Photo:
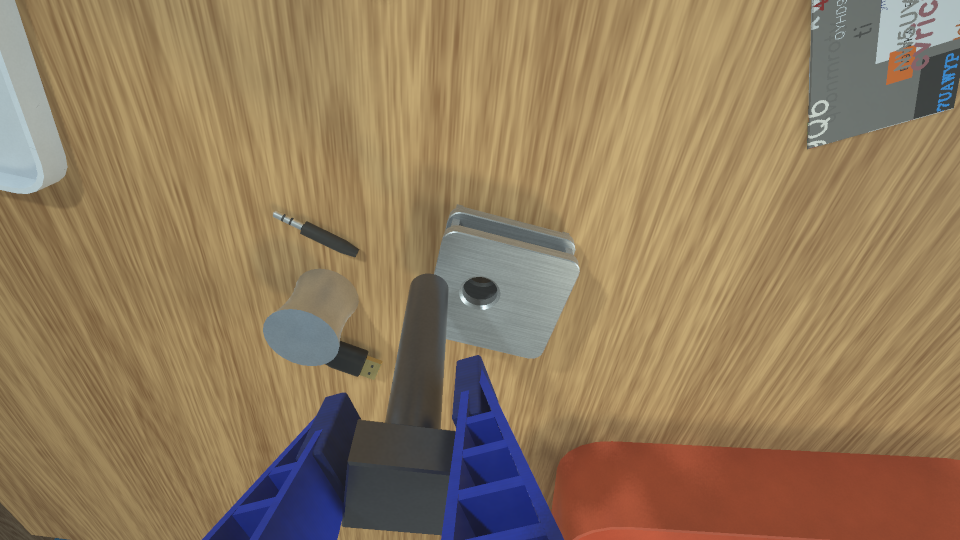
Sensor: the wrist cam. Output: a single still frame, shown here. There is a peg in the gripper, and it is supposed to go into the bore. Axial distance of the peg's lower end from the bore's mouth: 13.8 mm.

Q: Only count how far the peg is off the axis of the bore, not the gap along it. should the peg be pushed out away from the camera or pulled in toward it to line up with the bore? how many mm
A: pushed out away from the camera, 9 mm

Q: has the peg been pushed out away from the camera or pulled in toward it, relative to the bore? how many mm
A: pulled in toward the camera, 9 mm

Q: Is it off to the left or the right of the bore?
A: left

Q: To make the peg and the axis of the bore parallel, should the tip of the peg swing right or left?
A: right
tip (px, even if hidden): (429, 286)
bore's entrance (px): (479, 293)
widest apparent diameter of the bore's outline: 36 px
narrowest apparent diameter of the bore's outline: 28 px
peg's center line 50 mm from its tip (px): (416, 392)
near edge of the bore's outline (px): (483, 279)
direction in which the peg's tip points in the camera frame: [-0.02, -0.56, 0.83]
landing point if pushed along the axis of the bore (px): (435, 266)
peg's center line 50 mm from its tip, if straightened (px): (399, 392)
